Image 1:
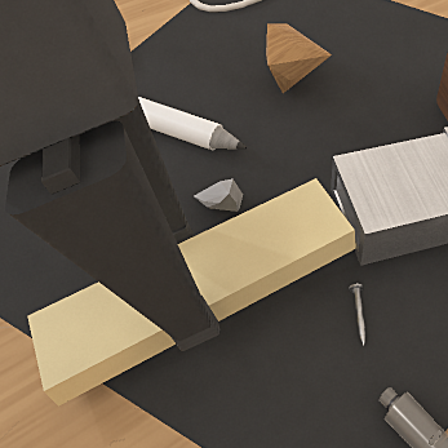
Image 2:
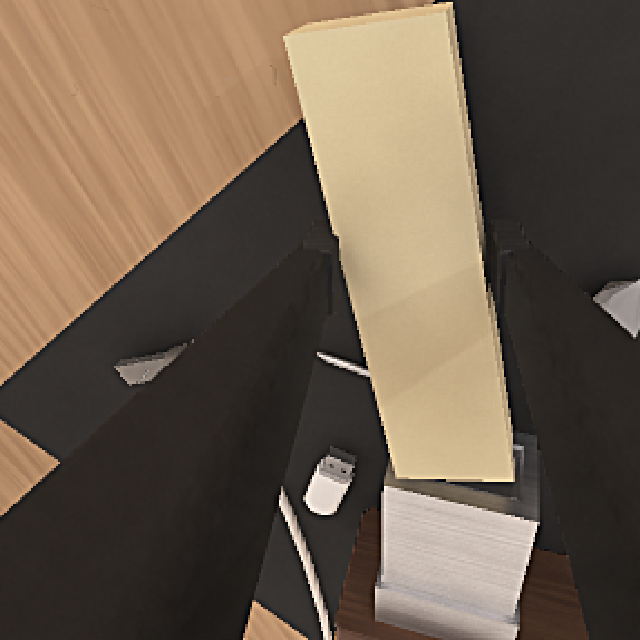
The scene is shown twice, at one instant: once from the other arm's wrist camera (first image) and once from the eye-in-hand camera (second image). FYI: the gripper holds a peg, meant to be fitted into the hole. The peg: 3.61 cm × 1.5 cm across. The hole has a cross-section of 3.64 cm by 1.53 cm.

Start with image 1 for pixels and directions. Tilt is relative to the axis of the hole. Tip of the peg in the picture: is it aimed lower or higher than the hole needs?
higher
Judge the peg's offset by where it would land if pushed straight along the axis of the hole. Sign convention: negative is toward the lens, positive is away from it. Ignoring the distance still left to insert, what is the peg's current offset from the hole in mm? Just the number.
-5
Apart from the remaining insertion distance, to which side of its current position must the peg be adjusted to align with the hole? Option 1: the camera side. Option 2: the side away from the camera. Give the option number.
2
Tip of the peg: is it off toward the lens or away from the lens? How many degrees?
Away from the lens, 4°
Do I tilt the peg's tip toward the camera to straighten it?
Yes.
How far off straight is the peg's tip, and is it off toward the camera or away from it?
4°, away from the camera
